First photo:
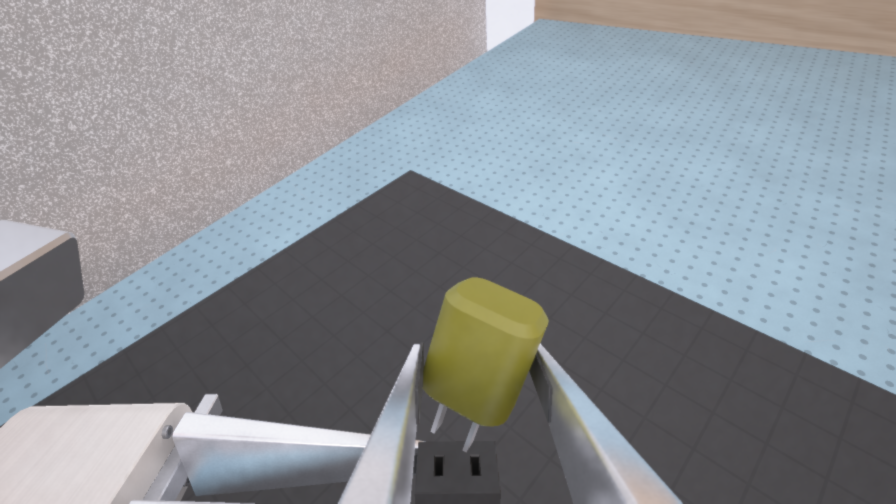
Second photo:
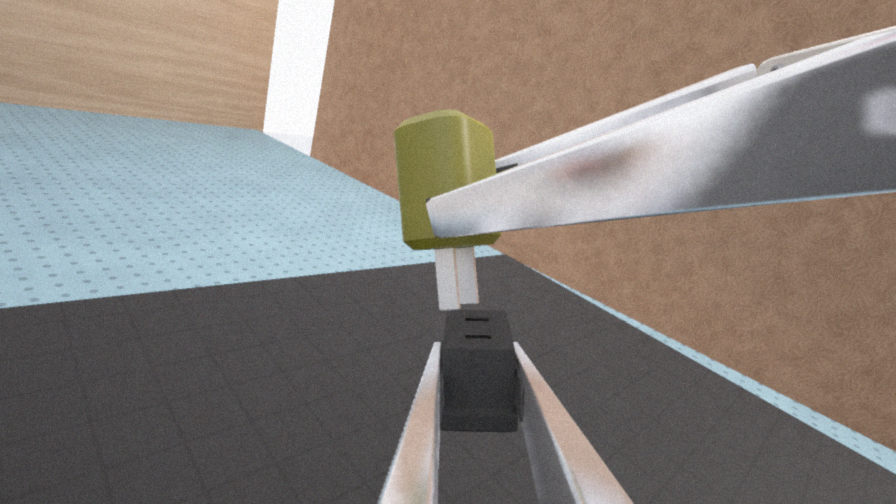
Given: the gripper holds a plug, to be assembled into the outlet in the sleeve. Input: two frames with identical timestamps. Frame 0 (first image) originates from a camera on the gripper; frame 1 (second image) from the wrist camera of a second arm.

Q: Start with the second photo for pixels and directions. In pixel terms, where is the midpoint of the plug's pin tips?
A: (459, 307)
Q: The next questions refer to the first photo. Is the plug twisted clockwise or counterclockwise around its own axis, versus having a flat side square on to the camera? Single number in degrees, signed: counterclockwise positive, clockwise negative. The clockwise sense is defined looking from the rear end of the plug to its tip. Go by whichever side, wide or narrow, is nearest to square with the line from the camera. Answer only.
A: -11.0
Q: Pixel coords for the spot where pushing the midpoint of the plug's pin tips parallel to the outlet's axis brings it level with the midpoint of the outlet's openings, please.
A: (451, 451)
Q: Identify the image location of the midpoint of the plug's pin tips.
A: (451, 437)
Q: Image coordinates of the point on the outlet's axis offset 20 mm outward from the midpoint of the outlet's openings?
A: (456, 424)
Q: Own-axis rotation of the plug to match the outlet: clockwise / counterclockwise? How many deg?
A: 26.5° counterclockwise
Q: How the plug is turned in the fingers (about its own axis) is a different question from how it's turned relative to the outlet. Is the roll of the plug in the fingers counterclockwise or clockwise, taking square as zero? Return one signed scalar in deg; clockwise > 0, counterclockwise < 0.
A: +26.2
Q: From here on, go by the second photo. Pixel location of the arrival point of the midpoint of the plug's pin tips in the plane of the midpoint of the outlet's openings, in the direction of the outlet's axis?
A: (459, 329)
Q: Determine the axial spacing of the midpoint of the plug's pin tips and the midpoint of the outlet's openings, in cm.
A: 0.74
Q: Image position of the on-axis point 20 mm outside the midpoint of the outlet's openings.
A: (478, 266)
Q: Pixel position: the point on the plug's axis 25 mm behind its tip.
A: (452, 226)
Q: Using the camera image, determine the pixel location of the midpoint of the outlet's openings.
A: (477, 327)
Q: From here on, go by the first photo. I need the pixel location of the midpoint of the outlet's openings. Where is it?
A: (457, 465)
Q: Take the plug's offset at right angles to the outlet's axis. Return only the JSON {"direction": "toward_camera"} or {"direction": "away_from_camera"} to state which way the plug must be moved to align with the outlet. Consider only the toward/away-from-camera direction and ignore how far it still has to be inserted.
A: {"direction": "toward_camera"}
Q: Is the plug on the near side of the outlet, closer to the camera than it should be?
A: No
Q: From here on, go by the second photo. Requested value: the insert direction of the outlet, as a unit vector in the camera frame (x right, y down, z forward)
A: [0.00, 0.97, 0.26]
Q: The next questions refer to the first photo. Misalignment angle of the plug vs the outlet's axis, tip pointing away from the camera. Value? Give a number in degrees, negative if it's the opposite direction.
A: -5.7
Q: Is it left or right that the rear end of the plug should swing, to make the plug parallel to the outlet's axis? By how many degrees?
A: 15.9° left
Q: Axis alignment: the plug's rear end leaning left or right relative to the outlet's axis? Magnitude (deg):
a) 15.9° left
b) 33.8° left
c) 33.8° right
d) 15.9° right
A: d
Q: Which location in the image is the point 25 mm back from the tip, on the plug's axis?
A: (471, 381)
